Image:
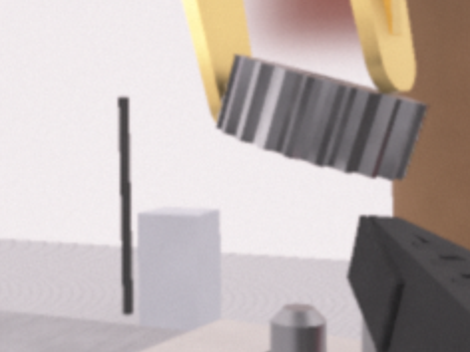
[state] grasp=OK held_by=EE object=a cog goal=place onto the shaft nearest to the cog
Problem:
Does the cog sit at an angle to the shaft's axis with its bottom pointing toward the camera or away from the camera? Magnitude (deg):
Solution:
Away, 5°
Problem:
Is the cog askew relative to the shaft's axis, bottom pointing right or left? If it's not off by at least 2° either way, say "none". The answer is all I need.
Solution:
Left
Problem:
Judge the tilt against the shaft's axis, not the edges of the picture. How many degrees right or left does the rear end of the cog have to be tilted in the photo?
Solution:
16° left.
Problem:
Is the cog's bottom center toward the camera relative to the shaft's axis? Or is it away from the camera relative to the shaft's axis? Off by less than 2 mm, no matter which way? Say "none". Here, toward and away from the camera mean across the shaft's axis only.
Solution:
none
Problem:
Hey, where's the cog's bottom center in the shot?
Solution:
(308, 150)
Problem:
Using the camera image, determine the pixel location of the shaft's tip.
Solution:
(298, 307)
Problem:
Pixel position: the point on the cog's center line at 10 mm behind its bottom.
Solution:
(327, 87)
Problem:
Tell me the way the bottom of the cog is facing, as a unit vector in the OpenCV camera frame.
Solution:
[-0.24, 0.94, 0.26]
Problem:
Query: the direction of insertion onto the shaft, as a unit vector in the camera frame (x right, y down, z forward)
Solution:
[0.01, 0.99, 0.13]
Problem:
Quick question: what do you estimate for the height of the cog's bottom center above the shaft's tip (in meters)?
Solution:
0.0249 m
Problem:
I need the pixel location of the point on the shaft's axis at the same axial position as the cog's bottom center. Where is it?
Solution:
(299, 150)
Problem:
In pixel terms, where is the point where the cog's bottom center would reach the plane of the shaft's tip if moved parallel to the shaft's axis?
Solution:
(307, 306)
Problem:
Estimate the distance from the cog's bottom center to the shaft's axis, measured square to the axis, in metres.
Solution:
0.0015 m
